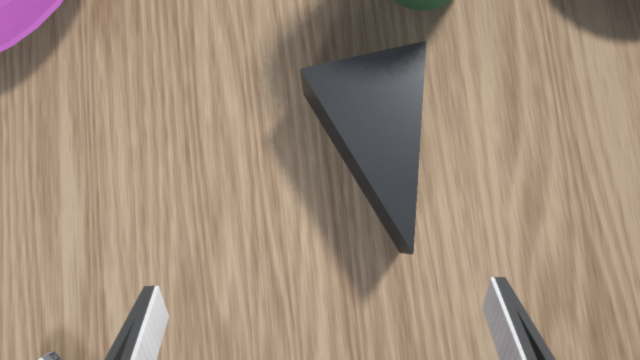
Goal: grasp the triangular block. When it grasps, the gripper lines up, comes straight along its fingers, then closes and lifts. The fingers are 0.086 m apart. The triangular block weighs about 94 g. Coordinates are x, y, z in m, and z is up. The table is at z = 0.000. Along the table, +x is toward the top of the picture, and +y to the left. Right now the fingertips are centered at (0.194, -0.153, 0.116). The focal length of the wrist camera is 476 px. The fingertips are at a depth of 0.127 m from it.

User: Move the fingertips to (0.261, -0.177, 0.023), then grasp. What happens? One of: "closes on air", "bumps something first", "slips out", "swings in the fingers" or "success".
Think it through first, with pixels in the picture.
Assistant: Open fingertips: (284, 135) and (463, 130)
Their height above the table: 0.023 m
Way in: clear.
The fingers overlap it by 0.028 m from their tips.
Width at the pads: 0.041 m
Once gripped, the pads press on it about 20° from head-on.
Weight: about 94 g
Center of mass: (374, 128)
The pads can hold that.
Answer: success
